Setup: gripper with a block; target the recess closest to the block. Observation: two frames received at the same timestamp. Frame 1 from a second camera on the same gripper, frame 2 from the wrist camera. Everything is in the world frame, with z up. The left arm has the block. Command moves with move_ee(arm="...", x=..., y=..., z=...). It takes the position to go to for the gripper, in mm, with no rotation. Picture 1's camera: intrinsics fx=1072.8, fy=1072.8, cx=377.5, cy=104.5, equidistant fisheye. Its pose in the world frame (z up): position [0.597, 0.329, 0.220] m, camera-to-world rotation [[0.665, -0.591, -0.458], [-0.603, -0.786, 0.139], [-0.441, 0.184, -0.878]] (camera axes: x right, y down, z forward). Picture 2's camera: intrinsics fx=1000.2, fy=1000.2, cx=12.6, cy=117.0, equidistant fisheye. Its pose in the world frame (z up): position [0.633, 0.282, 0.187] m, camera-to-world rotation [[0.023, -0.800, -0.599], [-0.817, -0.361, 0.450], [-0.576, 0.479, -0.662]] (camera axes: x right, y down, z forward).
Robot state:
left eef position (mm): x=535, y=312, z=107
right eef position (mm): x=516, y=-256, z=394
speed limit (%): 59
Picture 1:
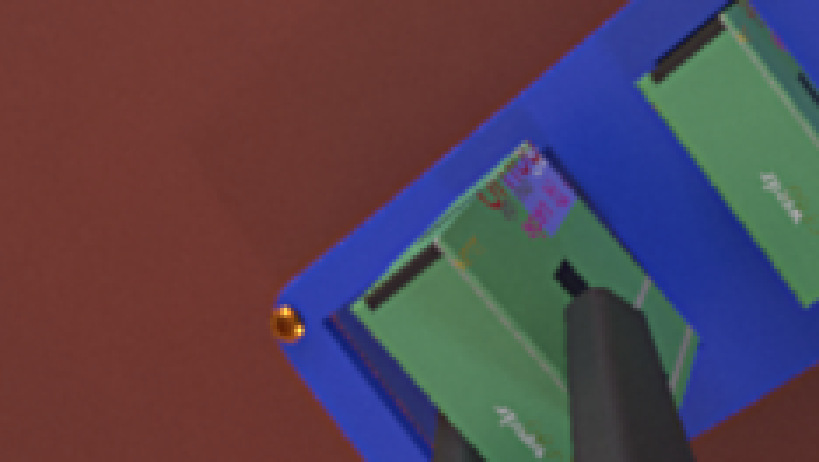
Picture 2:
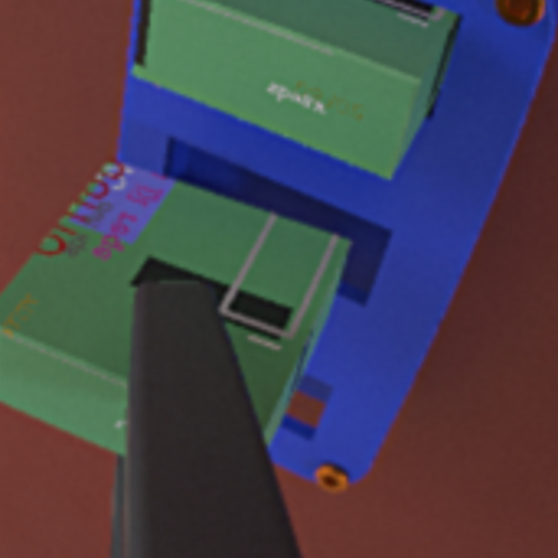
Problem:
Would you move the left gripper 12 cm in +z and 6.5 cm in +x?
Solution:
move_ee(arm="left", x=600, y=312, z=227)
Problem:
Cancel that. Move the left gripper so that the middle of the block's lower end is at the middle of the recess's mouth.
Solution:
move_ee(arm="left", x=530, y=309, z=94)
